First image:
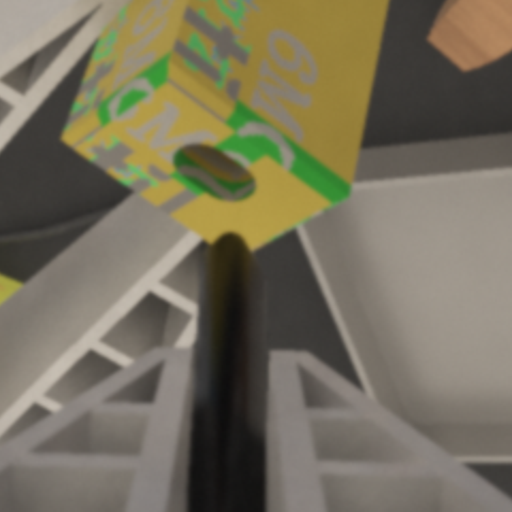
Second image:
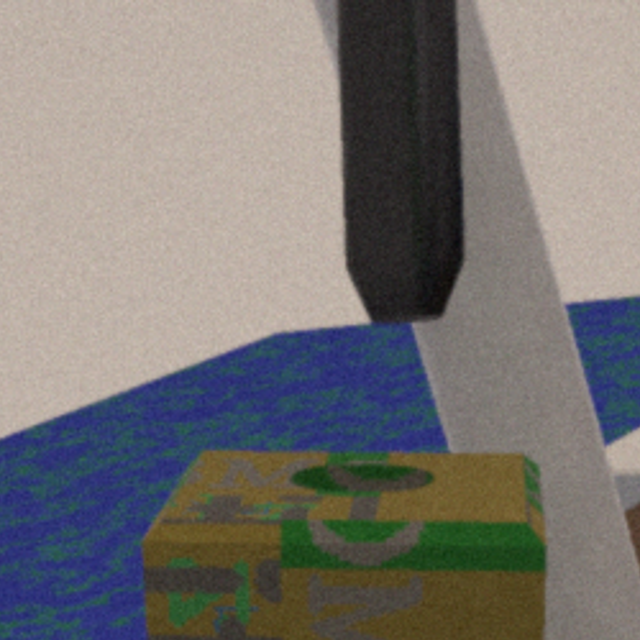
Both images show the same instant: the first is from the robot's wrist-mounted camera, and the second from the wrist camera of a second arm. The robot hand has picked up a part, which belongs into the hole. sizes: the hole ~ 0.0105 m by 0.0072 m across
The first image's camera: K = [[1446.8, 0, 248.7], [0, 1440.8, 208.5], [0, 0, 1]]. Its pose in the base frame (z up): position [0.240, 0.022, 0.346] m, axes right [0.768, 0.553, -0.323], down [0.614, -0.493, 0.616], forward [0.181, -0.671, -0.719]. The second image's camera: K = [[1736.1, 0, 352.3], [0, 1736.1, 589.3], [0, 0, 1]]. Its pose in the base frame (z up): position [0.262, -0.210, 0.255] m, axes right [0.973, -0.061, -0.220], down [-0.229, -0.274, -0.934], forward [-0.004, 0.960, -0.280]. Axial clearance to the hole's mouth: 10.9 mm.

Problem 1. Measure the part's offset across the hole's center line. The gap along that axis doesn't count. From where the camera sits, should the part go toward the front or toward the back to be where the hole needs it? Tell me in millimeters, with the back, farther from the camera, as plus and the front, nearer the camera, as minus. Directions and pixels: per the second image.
-3.1 mm
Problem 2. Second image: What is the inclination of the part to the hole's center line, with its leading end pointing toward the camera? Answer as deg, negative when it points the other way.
19
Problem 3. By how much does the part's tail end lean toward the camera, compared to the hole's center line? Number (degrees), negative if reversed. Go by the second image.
-19
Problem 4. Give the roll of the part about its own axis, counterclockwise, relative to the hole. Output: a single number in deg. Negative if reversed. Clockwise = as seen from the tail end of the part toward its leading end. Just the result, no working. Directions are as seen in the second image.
-23
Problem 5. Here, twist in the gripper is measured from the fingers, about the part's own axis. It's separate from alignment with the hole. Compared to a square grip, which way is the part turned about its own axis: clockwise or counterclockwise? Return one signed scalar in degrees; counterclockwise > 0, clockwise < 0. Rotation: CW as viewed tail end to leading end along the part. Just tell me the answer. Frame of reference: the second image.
26
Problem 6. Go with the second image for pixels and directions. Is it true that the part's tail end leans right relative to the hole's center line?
No
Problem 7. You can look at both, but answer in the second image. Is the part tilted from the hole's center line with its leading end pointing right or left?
Right
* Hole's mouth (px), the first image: (214, 173)
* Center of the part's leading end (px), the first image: (234, 251)
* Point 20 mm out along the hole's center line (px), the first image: (174, 315)
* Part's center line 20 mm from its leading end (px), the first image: (230, 375)
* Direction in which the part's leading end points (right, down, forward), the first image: [0.01, -0.57, 0.82]
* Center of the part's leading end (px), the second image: (406, 319)
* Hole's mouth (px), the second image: (362, 477)
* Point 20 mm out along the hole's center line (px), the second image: (359, 196)
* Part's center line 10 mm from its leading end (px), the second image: (402, 180)
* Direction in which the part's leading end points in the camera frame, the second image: [0.03, 1.00, 0.01]
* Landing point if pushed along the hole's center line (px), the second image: (406, 465)
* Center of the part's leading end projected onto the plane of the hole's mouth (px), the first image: (253, 176)
